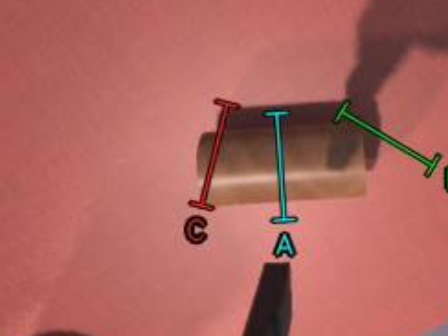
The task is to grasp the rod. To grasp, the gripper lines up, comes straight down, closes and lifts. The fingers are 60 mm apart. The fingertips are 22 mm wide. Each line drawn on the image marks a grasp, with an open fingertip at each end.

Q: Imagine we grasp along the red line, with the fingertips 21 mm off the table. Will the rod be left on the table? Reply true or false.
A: false
